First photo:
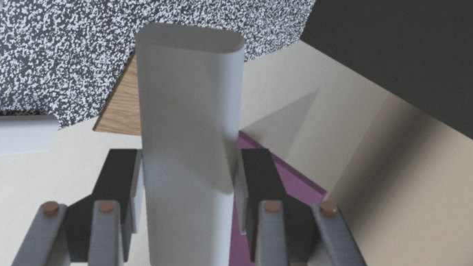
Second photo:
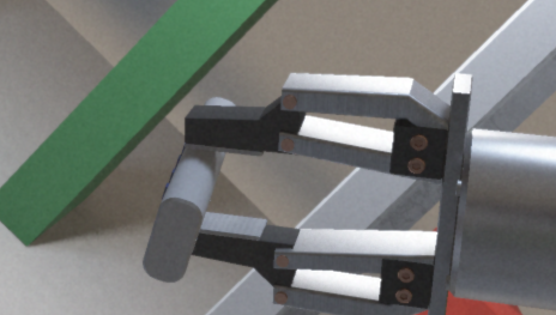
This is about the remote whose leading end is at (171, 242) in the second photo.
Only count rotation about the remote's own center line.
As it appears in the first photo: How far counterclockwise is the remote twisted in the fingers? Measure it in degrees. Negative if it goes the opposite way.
-16

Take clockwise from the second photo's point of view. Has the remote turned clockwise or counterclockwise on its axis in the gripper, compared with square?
clockwise

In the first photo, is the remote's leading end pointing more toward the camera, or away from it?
toward

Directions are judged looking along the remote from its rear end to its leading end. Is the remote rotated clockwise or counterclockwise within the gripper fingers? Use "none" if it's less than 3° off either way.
counterclockwise
